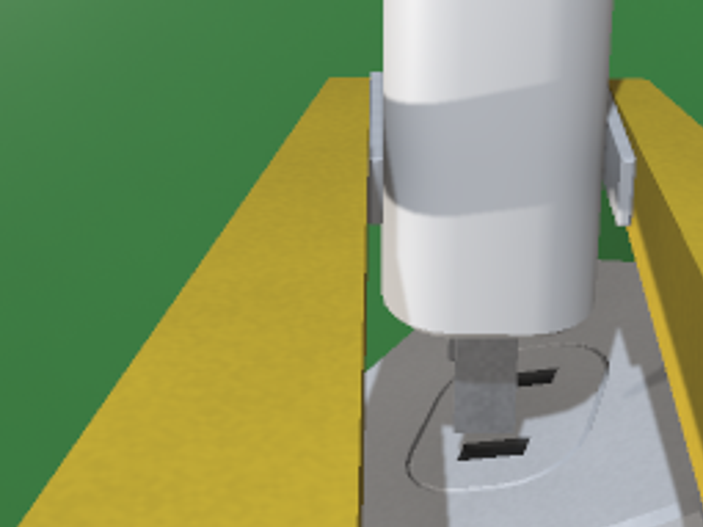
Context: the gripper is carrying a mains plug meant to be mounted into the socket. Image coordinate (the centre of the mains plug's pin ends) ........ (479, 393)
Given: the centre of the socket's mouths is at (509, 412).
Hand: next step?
Swing the mains plug's back end 19 degrees left and 10 degrees away from the camera, pivoting on its tip. Roll it 20 degrees clockwise, as seen from its back end. Shift the mains plug 0.002 m right and 0.001 m away from the camera. Then push it straight in.

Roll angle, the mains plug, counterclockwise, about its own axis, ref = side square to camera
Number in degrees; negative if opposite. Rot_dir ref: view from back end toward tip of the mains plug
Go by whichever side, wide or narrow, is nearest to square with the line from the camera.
5

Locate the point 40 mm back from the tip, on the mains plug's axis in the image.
(490, 52)

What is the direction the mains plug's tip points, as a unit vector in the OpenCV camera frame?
[-0.01, 0.95, 0.31]

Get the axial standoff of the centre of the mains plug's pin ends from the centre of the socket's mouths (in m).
0.004 m

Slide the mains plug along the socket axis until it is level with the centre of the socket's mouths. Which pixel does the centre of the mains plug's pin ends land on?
(491, 424)

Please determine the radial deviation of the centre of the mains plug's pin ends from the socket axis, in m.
0.002 m
